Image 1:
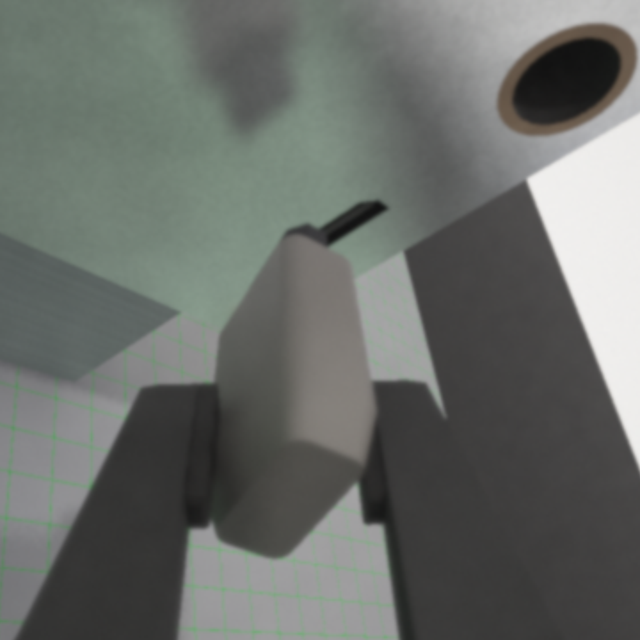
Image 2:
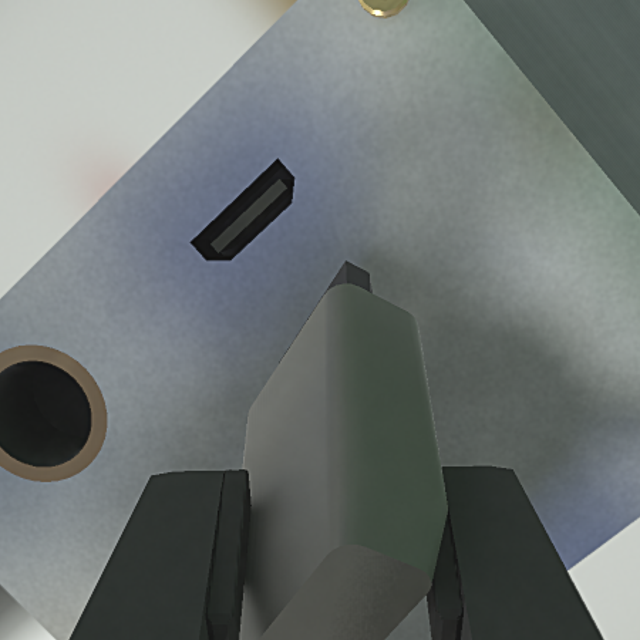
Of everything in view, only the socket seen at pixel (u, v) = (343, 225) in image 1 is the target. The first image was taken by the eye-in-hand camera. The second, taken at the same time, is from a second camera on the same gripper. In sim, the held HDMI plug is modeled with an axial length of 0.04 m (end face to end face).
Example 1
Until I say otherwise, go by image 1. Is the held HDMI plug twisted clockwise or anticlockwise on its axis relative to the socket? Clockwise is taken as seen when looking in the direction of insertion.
Anticlockwise
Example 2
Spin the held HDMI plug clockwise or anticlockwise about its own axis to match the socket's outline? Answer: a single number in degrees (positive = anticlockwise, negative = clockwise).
-17
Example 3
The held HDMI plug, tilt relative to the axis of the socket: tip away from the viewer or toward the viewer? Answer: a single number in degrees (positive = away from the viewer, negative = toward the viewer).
23
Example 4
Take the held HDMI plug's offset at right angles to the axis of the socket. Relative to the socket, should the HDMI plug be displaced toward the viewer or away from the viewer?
Away from the viewer
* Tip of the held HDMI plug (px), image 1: [283, 265]
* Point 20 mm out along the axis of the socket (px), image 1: [367, 336]
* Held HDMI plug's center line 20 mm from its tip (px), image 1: [284, 360]
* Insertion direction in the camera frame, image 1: [-0.14, -0.86, 0.50]
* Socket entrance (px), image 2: [247, 216]
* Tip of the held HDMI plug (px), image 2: [329, 322]
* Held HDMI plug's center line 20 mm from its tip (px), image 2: [331, 443]
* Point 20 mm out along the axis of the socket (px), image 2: [205, 224]
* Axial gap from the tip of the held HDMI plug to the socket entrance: 13.7 mm
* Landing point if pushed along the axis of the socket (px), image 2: [342, 304]
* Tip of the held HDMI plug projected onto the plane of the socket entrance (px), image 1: [270, 186]
